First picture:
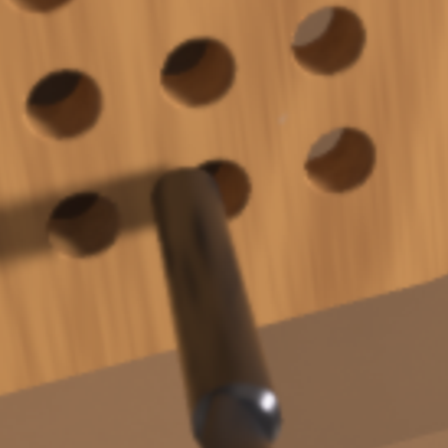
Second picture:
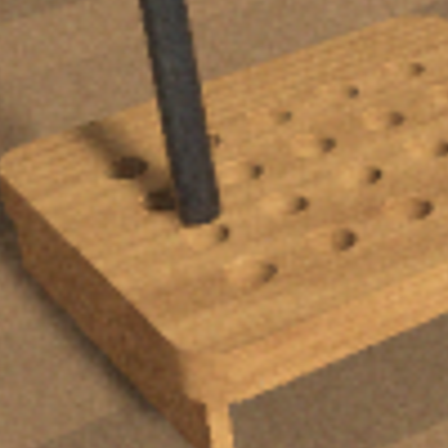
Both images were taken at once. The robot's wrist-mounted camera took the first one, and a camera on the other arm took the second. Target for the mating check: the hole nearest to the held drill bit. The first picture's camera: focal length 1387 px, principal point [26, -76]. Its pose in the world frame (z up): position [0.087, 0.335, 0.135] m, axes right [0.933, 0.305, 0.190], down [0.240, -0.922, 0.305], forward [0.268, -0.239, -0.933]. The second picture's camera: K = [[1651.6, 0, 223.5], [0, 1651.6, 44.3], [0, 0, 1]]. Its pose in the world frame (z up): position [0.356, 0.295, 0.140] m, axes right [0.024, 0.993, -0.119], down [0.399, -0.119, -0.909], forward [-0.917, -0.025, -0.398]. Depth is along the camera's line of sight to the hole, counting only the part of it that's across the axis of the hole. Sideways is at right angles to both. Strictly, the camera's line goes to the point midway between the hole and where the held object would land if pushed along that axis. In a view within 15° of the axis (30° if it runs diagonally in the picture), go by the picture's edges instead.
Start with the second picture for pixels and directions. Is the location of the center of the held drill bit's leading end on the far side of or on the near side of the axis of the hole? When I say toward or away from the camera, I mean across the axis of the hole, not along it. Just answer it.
Far side
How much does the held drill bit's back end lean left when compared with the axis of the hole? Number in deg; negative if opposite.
2
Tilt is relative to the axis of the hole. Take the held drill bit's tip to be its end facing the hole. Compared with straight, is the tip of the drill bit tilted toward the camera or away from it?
The tip is tilted 11° toward the camera.
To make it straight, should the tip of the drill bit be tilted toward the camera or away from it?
The tip should be tilted 11° away from the camera.
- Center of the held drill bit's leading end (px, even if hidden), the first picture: [184, 194]
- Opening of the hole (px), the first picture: [213, 193]
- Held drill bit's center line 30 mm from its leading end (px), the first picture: [227, 382]
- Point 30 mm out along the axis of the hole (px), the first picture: [335, 380]
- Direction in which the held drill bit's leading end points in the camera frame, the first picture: [0.00, -0.29, 0.96]
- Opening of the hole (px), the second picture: [204, 234]
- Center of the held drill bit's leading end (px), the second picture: [200, 219]
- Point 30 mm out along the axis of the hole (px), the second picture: [177, 45]
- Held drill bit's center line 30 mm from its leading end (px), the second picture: [166, 21]
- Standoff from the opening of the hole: 1 mm
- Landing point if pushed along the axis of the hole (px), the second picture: [201, 223]
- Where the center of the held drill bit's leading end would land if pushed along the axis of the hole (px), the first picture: [182, 191]
